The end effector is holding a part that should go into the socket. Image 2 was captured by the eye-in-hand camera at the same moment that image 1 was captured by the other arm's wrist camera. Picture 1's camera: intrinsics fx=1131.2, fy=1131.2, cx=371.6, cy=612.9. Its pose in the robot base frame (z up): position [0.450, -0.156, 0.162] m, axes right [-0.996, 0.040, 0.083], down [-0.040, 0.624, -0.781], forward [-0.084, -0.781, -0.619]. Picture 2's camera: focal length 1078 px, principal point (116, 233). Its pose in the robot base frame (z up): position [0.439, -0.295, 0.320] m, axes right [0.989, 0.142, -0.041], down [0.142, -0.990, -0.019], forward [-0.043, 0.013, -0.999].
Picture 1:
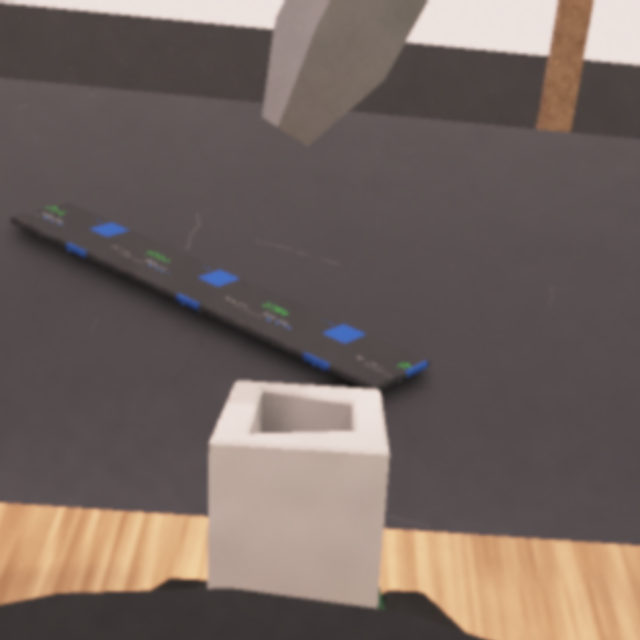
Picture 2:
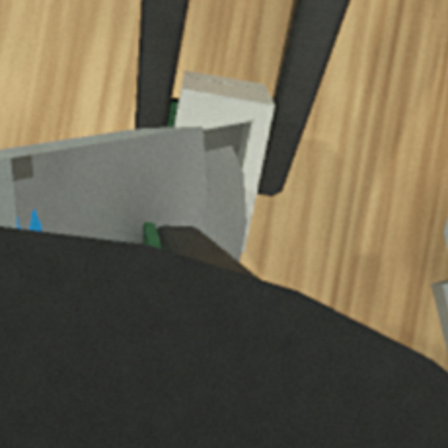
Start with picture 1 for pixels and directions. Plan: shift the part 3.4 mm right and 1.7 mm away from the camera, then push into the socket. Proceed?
Not yet. Tilt the part's rear end 27.7 degrees left, pivoting on its tip. Roll it 15.8 degrees clockwise, as seen from its rear end. Then make that move, and push it straight in.
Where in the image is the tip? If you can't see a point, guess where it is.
(285, 132)
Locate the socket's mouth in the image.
(304, 412)
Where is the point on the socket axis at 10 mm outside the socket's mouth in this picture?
(308, 326)
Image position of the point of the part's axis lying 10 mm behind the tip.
(333, 44)
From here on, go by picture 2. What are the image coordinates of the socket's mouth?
(213, 172)
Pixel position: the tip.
(235, 198)
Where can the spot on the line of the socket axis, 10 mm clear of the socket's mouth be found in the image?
(213, 182)
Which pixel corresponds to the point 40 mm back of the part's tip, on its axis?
(117, 234)
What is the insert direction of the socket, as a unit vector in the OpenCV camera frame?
[0.08, -0.25, 0.97]
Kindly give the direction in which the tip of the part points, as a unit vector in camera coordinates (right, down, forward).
[0.53, -0.16, 0.83]
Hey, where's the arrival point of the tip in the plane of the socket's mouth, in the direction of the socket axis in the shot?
(231, 167)
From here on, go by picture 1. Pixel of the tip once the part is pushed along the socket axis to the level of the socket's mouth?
(275, 413)
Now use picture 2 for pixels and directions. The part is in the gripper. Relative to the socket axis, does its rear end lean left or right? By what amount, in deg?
Left, 27.6 degrees
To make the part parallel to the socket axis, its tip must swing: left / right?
Left
